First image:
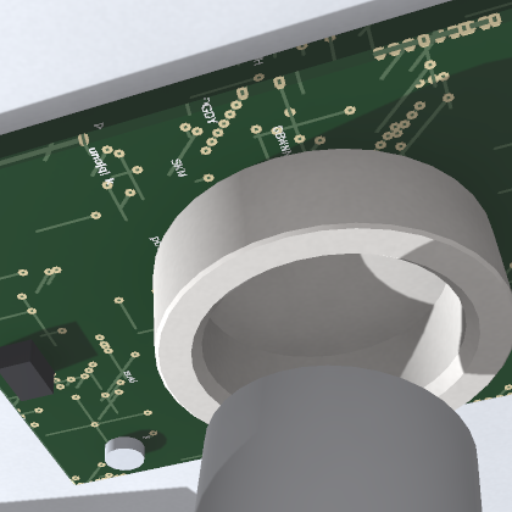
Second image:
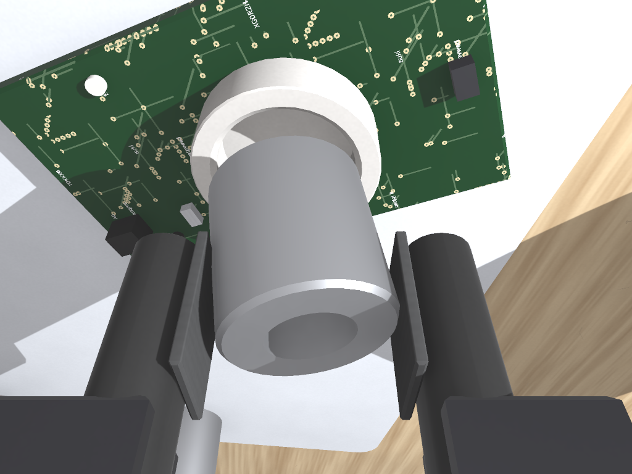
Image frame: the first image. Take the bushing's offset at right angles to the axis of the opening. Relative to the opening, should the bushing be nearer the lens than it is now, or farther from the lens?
Nearer
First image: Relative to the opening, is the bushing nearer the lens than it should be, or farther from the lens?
Farther
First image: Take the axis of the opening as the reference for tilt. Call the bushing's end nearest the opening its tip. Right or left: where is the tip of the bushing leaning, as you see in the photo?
right
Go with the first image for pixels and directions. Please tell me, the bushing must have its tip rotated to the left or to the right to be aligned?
To the left.
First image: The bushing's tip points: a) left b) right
b
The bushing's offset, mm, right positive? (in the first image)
-1.5 mm
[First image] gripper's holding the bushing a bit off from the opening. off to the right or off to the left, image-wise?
to the left
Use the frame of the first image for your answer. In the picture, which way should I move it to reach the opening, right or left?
right
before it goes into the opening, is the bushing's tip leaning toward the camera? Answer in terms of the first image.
no
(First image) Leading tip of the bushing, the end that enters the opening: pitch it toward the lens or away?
Toward the lens
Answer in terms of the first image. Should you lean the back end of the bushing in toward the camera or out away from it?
away
